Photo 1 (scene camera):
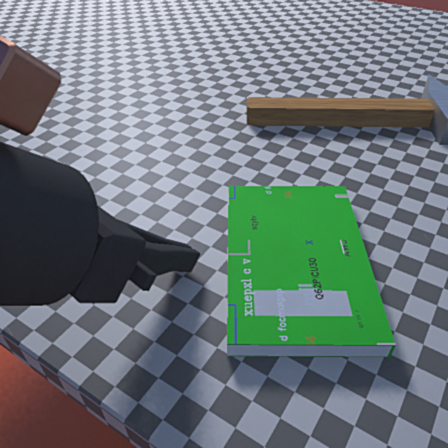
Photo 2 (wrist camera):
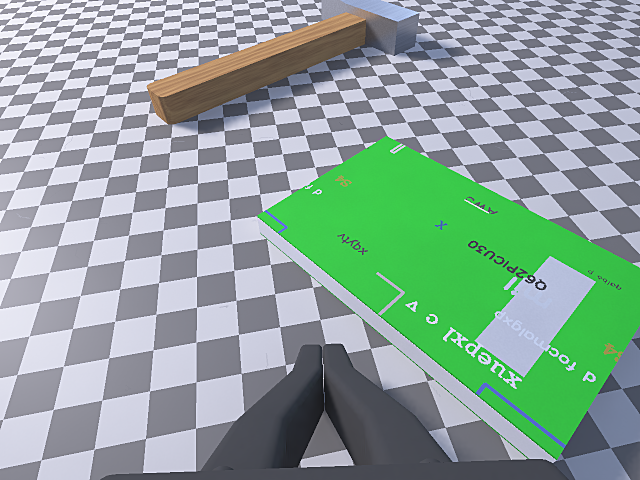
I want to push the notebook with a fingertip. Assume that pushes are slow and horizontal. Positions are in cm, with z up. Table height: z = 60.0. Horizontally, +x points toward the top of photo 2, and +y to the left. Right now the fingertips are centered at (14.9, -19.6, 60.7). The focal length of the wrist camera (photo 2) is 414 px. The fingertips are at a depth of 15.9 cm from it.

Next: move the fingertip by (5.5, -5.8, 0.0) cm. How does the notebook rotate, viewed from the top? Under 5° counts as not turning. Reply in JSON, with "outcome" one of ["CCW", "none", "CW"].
{"outcome": "none"}

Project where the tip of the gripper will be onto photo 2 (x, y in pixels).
(445, 253)
